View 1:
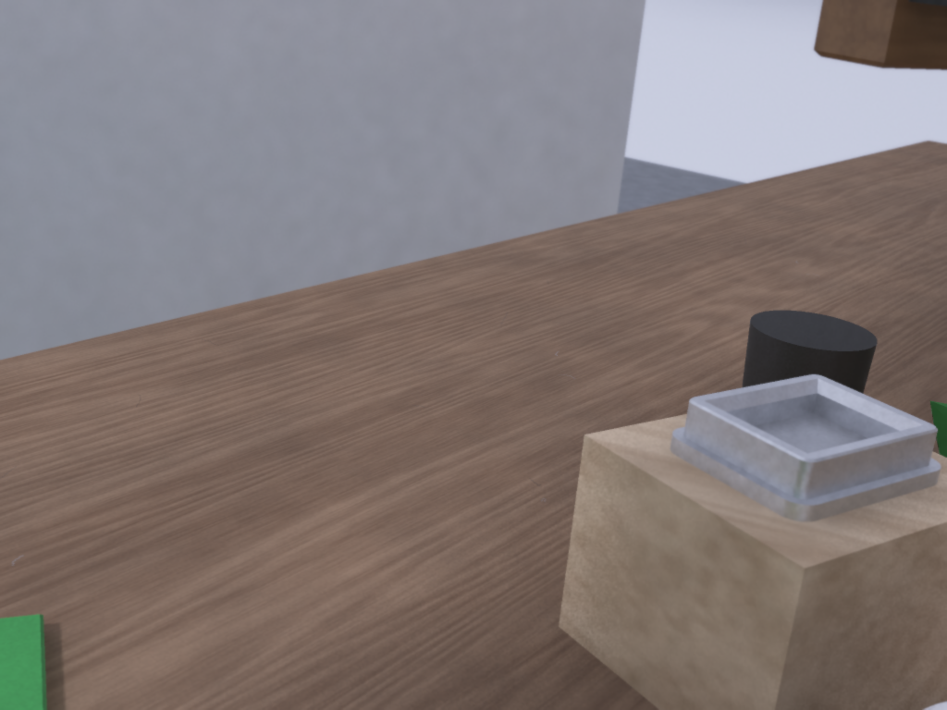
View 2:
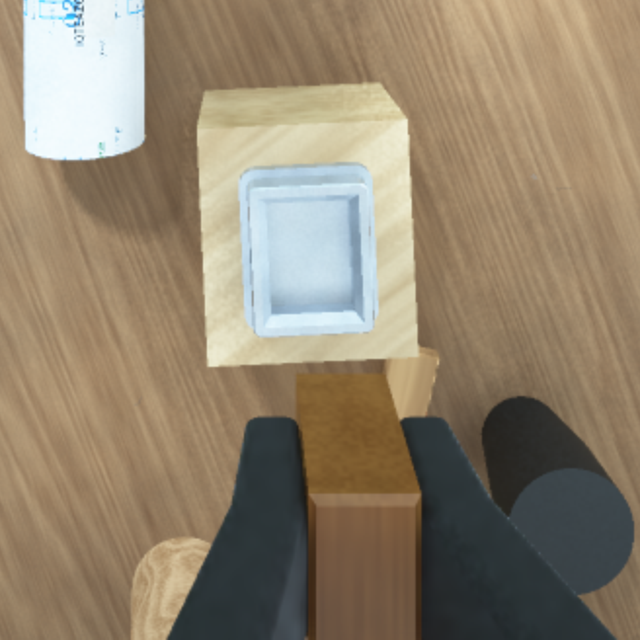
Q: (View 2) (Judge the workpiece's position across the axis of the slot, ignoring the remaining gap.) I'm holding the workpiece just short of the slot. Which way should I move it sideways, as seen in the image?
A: Right.

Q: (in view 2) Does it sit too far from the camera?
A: Yes.

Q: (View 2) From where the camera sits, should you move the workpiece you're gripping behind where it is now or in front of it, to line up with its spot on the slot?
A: In front

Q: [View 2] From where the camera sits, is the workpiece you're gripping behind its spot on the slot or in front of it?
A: Behind

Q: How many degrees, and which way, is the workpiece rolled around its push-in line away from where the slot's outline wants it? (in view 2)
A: 3° clockwise.
